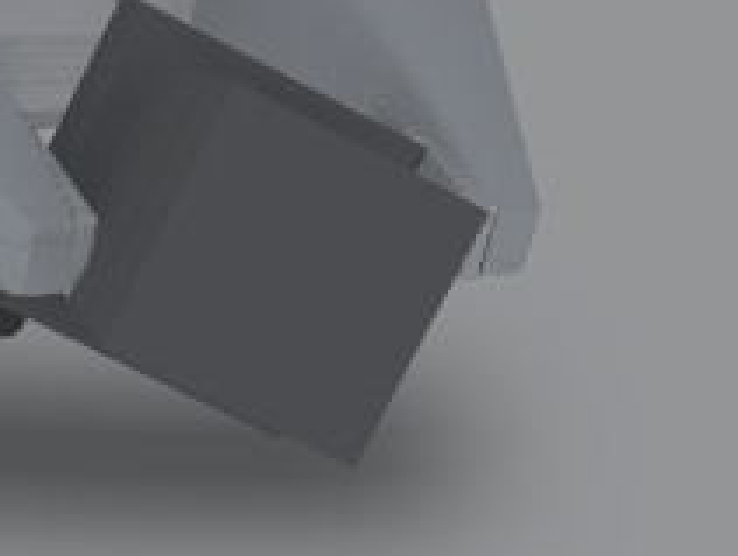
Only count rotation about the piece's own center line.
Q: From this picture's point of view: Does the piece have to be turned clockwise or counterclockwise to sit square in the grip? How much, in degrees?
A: counterclockwise, 26°
